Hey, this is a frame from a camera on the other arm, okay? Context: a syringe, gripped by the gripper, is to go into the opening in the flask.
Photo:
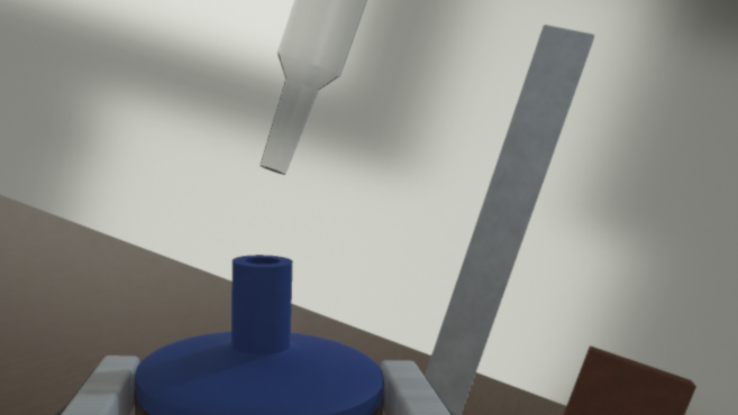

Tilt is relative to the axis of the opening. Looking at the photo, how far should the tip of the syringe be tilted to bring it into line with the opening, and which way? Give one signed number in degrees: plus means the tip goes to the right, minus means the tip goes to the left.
18°
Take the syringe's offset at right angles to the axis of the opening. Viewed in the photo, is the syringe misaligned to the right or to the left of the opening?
Right
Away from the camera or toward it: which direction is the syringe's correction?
Away from the camera.
